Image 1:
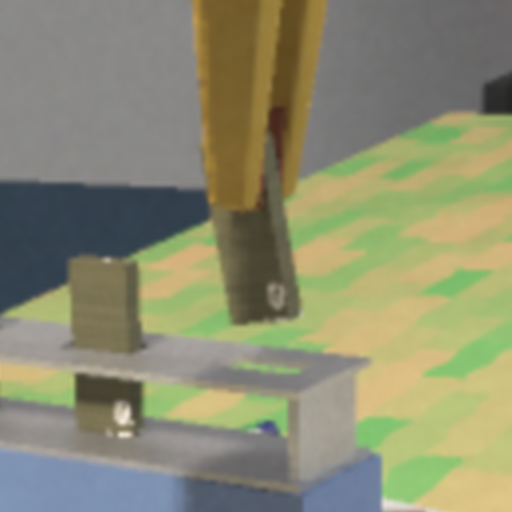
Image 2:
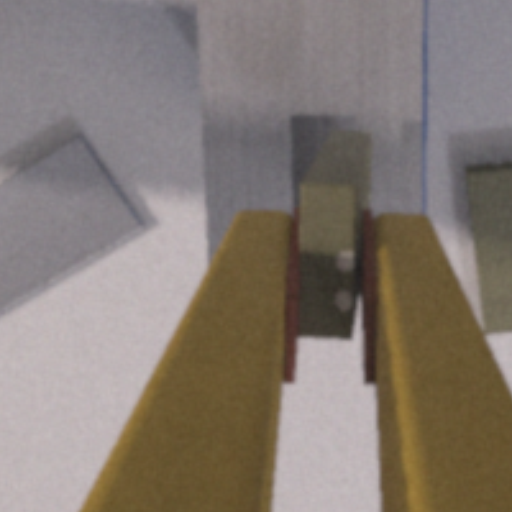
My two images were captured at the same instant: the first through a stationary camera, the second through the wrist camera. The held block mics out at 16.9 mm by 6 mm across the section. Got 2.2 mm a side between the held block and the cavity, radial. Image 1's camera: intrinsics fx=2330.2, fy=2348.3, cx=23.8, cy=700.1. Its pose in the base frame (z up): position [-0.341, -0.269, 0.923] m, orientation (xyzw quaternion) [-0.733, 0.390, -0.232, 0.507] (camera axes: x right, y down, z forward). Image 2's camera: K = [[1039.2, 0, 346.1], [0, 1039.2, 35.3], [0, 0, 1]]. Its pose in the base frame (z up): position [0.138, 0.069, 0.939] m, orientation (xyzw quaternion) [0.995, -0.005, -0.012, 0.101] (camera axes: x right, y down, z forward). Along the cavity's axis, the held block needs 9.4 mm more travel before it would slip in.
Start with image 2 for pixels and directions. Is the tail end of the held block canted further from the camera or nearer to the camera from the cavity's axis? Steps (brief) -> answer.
Tip at [350, 186]
30 mm back along its center line: [335, 233]
If it were straight, that would be at [345, 271]
The difference has a component of 35.9 px nearer to the camera
At about 7.78 px/mm, that's 35.9 / 7.78 = 4.6 mm
Its tail end leans asin(4.6 / 30) = 9° that way, so its tip points further from the camera
Answer: nearer
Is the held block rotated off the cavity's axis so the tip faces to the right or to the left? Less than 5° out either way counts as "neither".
neither
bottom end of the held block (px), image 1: [266, 320]
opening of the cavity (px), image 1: [266, 364]
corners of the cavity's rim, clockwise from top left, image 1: [216, 364], [239, 355], [316, 363], [294, 374]
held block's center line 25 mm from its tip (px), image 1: [248, 216]
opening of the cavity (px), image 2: [324, 179]
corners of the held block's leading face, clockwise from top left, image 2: [332, 129], [372, 130], [369, 243], [328, 241]
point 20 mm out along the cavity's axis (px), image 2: [317, 227]
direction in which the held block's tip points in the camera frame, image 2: [0.06, -0.04, 1.00]
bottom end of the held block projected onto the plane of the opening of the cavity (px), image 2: [351, 165]
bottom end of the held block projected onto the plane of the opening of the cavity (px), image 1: [267, 359]
